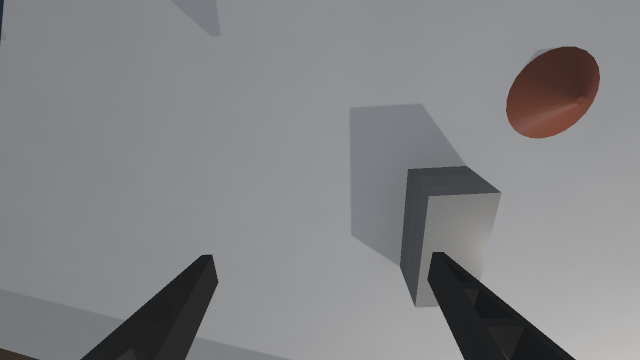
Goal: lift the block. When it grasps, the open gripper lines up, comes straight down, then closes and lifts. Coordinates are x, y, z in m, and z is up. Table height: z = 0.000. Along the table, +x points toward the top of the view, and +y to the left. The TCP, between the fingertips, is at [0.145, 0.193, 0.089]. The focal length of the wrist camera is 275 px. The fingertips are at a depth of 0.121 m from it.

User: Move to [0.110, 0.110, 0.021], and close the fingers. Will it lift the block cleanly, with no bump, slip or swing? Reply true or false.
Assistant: true

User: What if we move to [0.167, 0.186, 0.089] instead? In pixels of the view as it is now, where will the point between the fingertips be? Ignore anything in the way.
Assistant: [340, 226]

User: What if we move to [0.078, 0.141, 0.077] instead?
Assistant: [411, 344]

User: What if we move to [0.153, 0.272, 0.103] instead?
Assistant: [114, 278]

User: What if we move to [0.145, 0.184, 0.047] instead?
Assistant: [336, 216]

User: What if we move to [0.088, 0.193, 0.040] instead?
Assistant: [321, 281]

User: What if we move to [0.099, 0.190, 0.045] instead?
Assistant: [324, 276]
